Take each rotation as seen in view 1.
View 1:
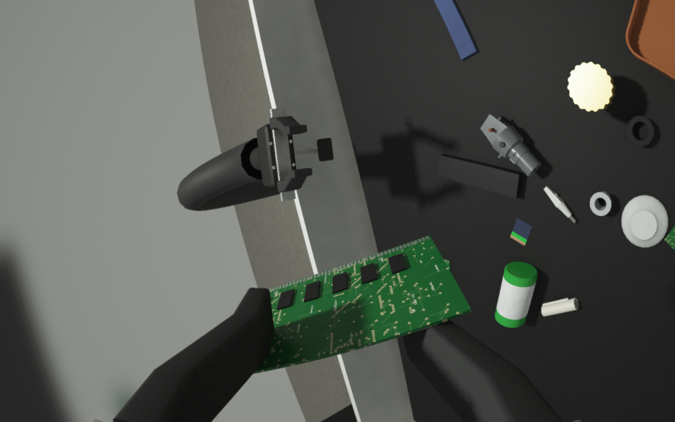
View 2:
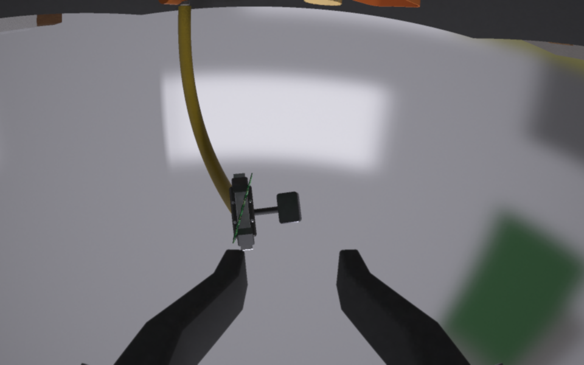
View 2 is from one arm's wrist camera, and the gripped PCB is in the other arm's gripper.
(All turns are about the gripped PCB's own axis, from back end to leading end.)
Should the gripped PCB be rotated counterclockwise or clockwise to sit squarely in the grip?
Clockwise
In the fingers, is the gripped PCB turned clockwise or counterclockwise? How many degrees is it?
21 deg counterclockwise
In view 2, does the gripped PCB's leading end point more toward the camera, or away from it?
Toward
